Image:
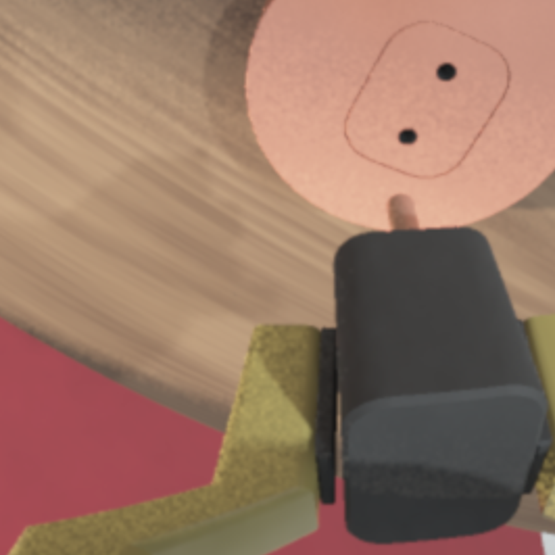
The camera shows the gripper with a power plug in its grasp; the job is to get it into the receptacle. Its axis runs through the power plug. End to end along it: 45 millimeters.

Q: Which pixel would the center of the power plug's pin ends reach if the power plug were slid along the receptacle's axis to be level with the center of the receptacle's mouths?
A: (386, 97)

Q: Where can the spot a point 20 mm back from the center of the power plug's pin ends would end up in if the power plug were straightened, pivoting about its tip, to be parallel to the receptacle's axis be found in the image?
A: (406, 342)

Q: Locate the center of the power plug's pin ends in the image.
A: (398, 250)

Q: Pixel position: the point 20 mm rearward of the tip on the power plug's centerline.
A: (414, 335)

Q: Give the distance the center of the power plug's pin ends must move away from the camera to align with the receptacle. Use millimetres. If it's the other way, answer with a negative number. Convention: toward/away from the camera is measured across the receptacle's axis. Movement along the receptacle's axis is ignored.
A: 4

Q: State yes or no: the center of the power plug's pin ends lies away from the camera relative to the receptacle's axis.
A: No

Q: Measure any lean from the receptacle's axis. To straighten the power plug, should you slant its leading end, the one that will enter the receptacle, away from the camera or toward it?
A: toward

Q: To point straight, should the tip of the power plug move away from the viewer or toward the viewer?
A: toward

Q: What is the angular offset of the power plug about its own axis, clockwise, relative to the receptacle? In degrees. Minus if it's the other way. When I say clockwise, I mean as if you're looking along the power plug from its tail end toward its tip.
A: -26

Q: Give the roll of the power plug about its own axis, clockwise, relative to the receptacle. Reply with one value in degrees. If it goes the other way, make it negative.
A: -26

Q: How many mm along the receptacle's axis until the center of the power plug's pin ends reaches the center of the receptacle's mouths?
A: 52 mm

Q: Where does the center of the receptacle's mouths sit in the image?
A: (426, 105)

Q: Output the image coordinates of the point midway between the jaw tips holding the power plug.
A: (420, 354)
